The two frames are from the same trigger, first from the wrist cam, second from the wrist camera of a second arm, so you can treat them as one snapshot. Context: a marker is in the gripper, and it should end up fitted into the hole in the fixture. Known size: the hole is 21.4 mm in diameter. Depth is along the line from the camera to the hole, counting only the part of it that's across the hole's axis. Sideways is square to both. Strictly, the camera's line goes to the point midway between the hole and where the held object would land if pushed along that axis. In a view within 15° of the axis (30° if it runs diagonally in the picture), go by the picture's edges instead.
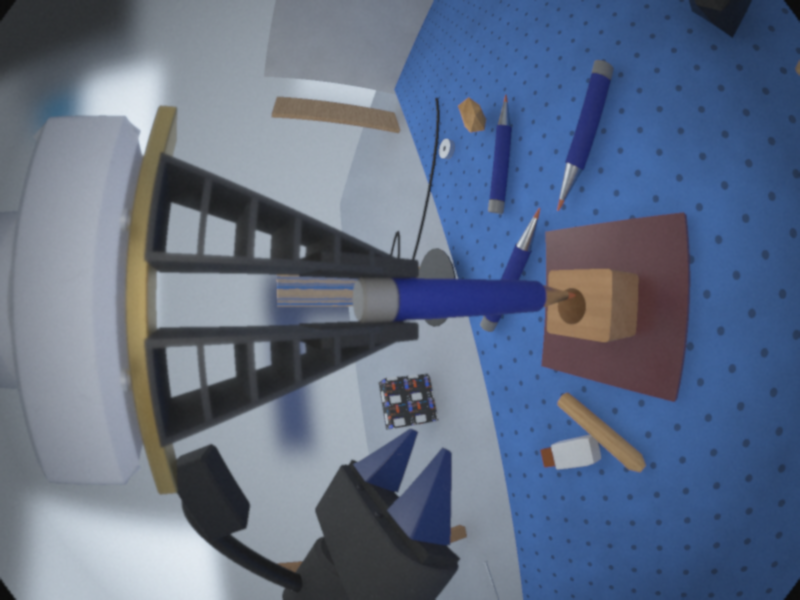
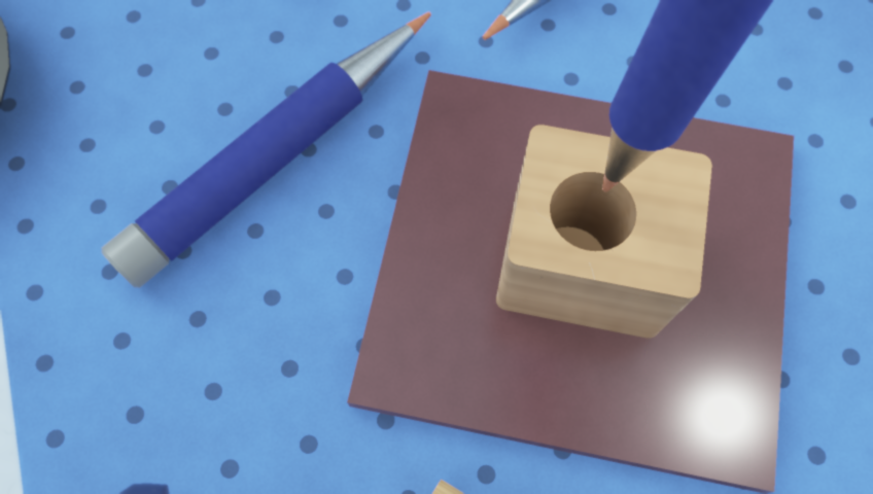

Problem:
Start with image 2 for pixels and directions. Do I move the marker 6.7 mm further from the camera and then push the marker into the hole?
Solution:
No. That move goes the wrong way. Swing the marker's back end 2.1 deg to the left, pivoting on its leading end. Move the marker 6.7 mm nearer to the camera. Then slide it straight in.
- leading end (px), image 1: (574, 295)
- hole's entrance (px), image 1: (571, 306)
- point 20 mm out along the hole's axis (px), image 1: (550, 306)
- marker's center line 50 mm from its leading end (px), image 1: (517, 296)
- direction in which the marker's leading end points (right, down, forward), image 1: [0.91, -0.02, 0.40]
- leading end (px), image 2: (605, 189)
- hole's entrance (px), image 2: (593, 210)
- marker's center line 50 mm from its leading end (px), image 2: (665, 84)
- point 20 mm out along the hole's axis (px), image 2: (609, 175)
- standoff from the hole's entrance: 0.2 mm
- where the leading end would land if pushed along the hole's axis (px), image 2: (605, 189)
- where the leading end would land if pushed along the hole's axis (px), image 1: (574, 295)

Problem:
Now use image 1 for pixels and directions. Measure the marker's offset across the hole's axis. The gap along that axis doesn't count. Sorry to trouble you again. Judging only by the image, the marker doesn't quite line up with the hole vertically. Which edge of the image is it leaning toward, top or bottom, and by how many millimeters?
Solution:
Top, 6.3 mm

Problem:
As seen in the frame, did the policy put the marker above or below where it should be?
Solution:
Above
